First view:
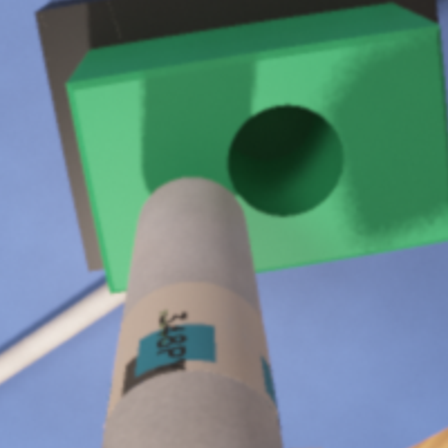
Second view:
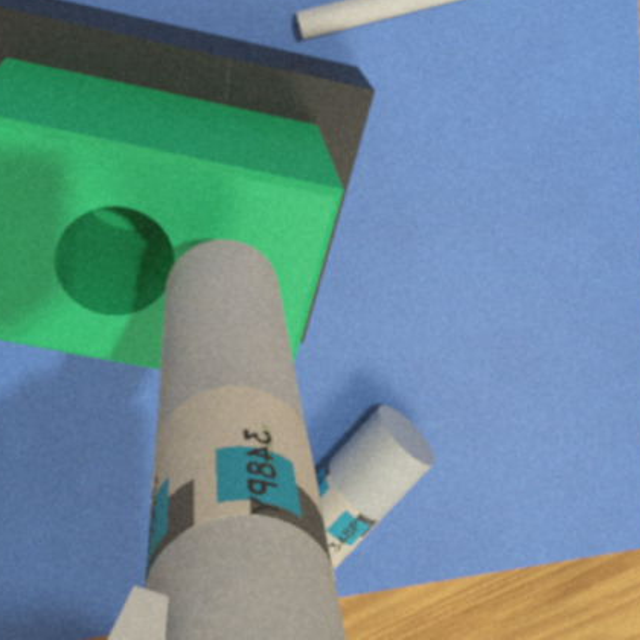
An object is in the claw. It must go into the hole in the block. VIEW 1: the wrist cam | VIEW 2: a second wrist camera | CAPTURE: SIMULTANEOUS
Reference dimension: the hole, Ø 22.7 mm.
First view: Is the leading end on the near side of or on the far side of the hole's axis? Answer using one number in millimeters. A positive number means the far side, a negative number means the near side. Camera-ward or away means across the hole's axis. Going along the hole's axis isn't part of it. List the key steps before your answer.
The first view: leading end at (192, 227), hole at (286, 161)
The second view: leading end at (222, 289), hole at (114, 261)
Let g be the gap along the axis, d the offset away from the first view's camera, and s the offset to the right in the first view
s ≈ -19.5 mm
In the first view it looks 4.8 mm out along the axis: 0.32 g + 0.93 d + 0.18 s = 4.8
In the second view it looks 1.2 mm out along the axis: 0.46 g - 0.89 d + 0.02 s = 1.2
Solving: g = 12.5 mm, d = 4.7 mm
Answer: +4.7
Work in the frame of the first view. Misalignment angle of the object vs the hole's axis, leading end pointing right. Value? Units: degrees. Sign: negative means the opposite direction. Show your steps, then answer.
Leading end at (192, 227)
50 mm back along its center line: (192, 376)
If it were straight, that would be at (194, 373)
The difference has a component of 2.4 px left
At about 7.96 px/mm, that's 2.4 / 7.96 = 0.3 mm
Its rear end leans asin(0.3 / 50) = 0° that way
Answer: 0
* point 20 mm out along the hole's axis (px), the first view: (299, 196)
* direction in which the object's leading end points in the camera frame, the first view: [0.03, -0.28, 0.96]
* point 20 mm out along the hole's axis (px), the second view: (102, 317)
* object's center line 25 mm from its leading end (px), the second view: (227, 372)
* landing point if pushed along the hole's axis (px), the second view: (220, 255)
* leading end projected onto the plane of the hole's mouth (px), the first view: (191, 203)
